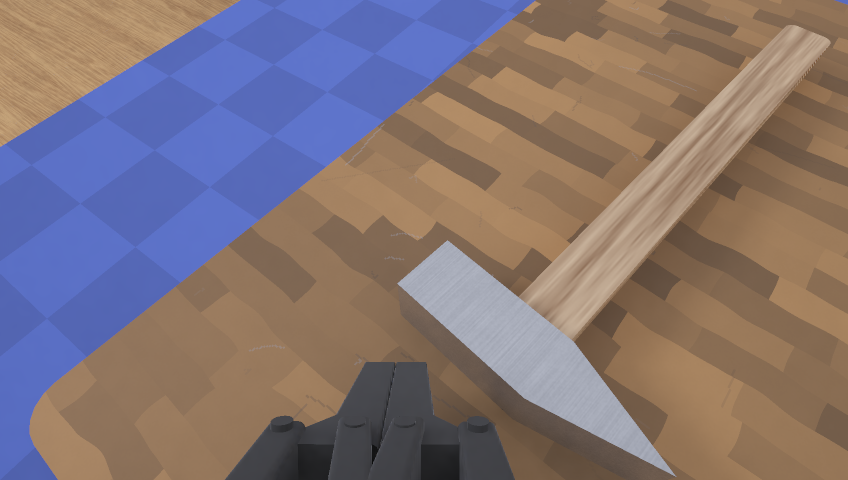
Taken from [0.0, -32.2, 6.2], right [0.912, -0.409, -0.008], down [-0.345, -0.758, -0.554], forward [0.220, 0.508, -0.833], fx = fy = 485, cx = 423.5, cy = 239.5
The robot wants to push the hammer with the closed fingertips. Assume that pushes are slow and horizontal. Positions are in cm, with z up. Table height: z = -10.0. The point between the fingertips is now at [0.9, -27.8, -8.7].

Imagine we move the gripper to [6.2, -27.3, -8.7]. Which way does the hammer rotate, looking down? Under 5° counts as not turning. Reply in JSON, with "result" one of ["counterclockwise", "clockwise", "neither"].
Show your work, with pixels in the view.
The push goes from [395, 391] to [538, 311].
In the view, it goes mostly right.
The center of mass is at [536, 317].
The push's line passes through the center of mass.
Pushing right, through the center of mass, slides it with almost no turn.
Answer: {"result": "neither"}
